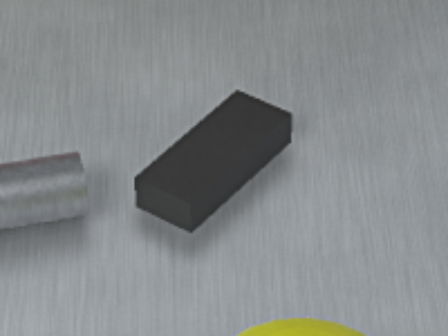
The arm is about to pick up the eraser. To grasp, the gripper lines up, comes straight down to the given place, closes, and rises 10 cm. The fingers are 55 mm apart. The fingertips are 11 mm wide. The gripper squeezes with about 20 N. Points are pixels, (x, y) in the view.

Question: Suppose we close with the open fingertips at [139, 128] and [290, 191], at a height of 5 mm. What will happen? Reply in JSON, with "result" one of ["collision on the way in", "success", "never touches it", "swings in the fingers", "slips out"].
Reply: {"result": "success"}
